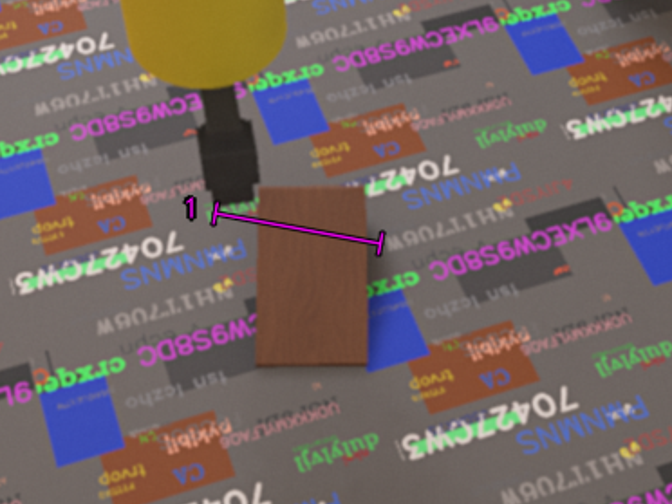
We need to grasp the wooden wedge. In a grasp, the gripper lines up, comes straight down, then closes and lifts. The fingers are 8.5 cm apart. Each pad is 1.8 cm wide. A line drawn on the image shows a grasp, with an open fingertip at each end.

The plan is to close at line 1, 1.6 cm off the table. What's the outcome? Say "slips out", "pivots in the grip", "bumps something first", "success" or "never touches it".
success
